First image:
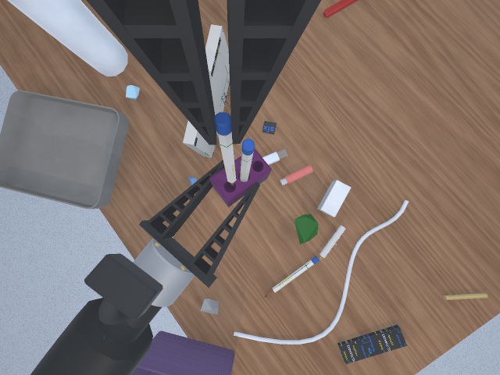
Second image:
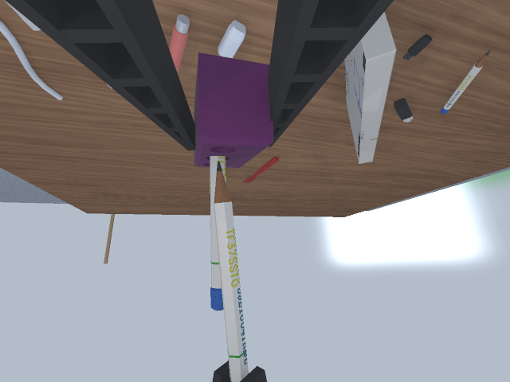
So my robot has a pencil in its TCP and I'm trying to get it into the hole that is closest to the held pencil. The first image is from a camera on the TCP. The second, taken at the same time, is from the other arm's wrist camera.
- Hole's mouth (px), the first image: [229, 186]
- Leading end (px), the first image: [232, 185]
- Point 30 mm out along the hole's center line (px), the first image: [229, 178]
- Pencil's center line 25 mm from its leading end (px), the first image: [231, 176]
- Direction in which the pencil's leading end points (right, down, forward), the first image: [-0.03, 0.31, 0.95]
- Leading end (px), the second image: [218, 161]
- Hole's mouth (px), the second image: [222, 149]
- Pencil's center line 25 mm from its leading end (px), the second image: [223, 217]
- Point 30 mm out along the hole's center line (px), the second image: [223, 218]
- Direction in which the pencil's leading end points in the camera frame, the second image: [-0.10, -0.99, 0.03]
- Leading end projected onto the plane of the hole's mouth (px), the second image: [218, 150]
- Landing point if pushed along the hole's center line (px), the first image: [232, 186]
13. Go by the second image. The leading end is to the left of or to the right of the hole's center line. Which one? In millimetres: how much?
2.0 mm left
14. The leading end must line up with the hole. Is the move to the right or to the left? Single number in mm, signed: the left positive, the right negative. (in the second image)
-2.0
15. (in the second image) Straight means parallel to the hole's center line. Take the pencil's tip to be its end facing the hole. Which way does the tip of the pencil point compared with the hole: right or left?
Left
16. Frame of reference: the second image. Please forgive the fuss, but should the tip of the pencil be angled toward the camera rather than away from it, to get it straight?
No
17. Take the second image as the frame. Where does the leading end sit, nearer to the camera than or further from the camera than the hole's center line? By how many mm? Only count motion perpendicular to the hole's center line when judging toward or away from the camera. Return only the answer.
1.9 mm further
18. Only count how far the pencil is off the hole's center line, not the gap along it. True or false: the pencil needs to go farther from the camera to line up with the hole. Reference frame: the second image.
False
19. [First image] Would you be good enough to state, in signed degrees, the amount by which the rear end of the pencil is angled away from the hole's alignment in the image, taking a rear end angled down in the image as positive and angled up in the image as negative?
-4°
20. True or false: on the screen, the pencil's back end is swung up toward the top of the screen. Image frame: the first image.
True
